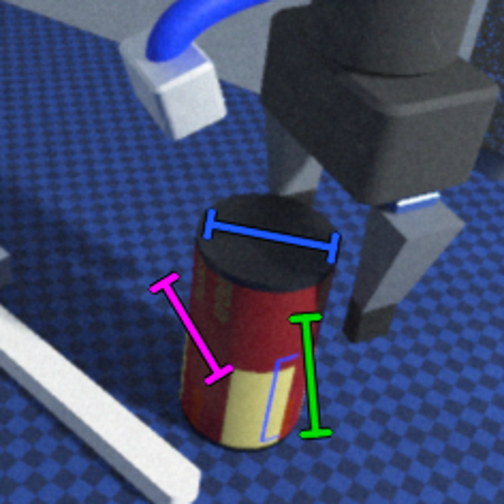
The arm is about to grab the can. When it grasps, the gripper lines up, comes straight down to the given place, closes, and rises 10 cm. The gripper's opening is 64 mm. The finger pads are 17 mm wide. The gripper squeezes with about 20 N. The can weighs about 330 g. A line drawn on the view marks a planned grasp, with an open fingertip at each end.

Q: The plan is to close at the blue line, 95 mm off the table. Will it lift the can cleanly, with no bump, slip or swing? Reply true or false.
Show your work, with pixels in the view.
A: Open fingertips: (209, 224) and (333, 247)
Way in: clear.
The fingers overlap it by 27 mm from their tips.
They meet a corner or a slope.
That's too steep for friction to hold.
Answer: false
